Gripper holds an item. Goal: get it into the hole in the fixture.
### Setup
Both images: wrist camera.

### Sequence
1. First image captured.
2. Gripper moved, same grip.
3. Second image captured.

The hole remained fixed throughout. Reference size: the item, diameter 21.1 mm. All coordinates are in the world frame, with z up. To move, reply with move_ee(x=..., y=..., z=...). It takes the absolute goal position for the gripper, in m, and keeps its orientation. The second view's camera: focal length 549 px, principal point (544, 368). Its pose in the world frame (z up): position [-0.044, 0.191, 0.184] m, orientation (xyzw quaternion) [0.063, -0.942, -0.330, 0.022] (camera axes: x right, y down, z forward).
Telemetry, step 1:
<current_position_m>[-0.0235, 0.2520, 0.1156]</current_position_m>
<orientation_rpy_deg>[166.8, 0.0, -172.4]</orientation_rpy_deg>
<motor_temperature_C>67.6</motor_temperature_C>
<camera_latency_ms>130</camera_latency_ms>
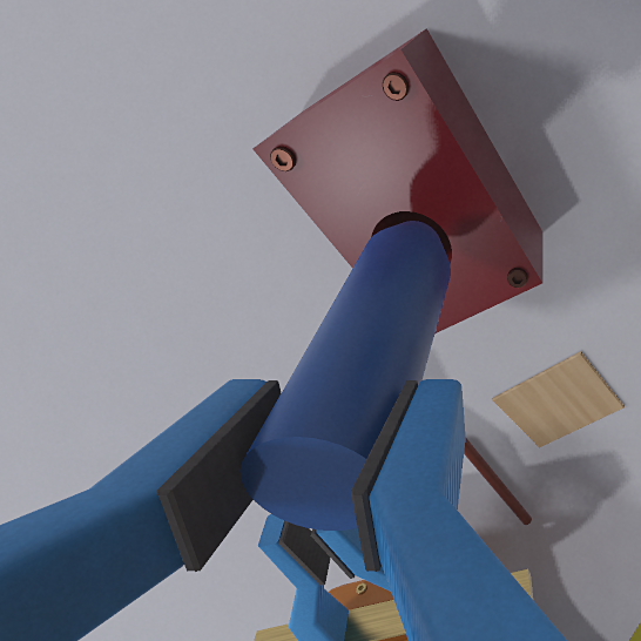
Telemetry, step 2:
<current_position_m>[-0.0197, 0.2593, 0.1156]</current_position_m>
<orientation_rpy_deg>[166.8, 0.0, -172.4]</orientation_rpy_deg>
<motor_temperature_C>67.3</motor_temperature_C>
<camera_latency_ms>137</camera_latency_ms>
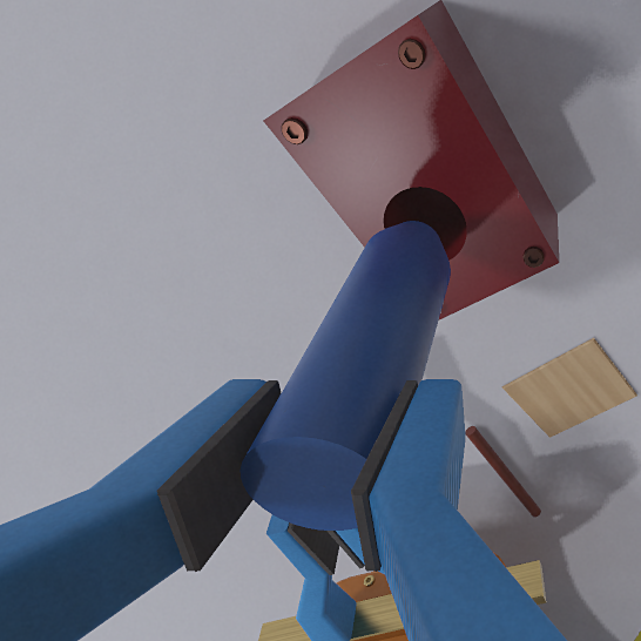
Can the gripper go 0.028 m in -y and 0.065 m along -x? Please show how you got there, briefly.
Now at [-0.0197, 0.2593, 0.1156]
Move by [-0.0650, -0.0280, 0.0000]
x: -0.0197 - 0.0650 = -0.0847
y: 0.2593 - 0.0280 = 0.2313
z: 0.1156 + 0.0000 = 0.1156
Answer: move_ee(x=-0.0847, y=0.2313, z=0.1156)
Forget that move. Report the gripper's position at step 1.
[-0.0235, 0.2520, 0.1156]
